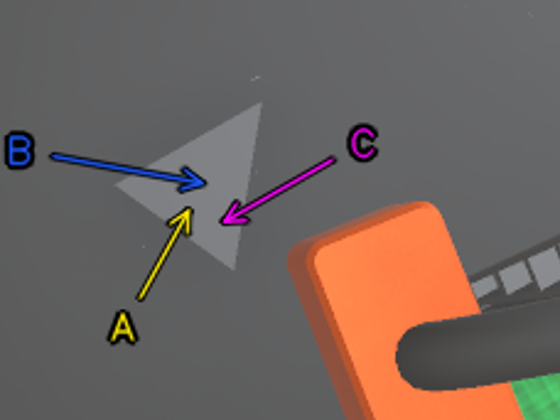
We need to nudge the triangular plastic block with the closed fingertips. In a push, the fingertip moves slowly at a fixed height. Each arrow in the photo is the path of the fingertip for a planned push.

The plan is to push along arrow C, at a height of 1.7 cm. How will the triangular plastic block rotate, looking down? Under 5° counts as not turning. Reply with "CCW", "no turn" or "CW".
CW
